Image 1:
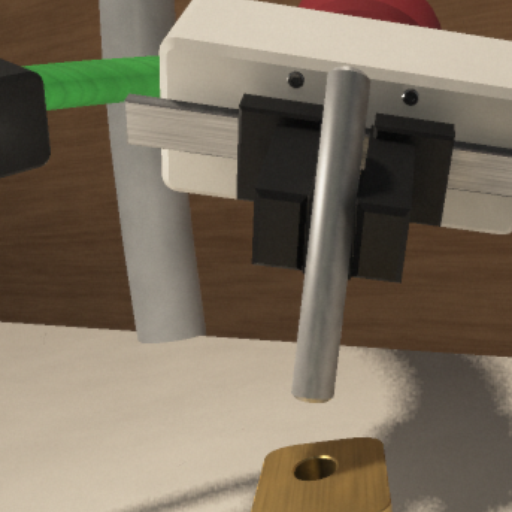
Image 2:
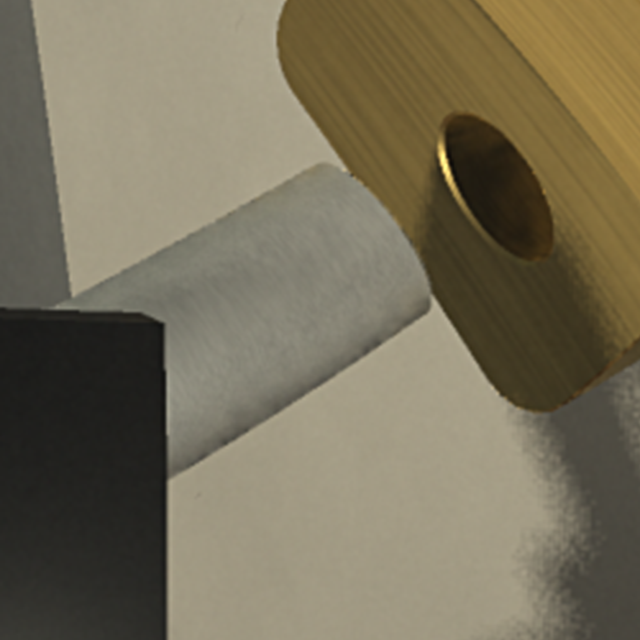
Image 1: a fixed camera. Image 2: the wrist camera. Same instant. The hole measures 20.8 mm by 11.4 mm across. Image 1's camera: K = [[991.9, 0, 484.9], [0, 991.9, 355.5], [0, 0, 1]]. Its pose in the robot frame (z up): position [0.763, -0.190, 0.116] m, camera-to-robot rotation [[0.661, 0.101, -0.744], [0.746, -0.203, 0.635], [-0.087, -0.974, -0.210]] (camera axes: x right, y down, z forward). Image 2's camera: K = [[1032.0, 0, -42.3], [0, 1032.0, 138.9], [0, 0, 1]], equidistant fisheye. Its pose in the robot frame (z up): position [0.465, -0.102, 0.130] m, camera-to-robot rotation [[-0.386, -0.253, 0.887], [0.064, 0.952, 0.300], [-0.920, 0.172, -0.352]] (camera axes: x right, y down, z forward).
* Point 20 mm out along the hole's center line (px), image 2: (378, 225)
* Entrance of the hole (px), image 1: (315, 467)

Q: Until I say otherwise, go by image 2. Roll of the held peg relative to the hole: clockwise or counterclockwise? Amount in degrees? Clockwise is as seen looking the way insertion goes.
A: 1.6° clockwise

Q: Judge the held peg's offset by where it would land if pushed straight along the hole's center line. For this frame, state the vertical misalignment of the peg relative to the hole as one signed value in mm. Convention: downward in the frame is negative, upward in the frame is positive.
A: -0.7 mm

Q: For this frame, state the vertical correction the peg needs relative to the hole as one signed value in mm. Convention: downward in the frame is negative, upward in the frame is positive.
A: +0.7 mm
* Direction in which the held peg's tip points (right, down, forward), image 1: [-0.12, 0.99, 0.06]
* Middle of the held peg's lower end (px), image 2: (378, 232)
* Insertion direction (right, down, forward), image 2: [0.92, -0.17, 0.35]
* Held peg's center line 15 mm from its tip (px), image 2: (272, 298)
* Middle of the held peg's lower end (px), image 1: (312, 398)
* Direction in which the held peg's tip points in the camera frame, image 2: [0.88, -0.41, 0.24]

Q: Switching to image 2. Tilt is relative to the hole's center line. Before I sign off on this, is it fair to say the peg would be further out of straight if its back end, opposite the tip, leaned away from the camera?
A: Yes

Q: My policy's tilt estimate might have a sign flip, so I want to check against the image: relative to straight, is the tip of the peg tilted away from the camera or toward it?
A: The tip is tilted toward the camera.
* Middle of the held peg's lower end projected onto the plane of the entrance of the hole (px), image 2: (488, 196)
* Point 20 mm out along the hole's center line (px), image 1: (306, 396)
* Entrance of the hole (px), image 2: (494, 187)
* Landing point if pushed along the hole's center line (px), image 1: (320, 466)
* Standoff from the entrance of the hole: 19.1 mm

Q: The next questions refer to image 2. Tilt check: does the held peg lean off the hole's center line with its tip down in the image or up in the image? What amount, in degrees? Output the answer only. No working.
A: 12.2° up

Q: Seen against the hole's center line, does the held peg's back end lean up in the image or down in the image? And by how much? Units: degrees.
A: 12.2° down
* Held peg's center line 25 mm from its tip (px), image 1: (322, 305)

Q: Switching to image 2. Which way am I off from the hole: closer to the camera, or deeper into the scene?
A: Deeper into the scene.
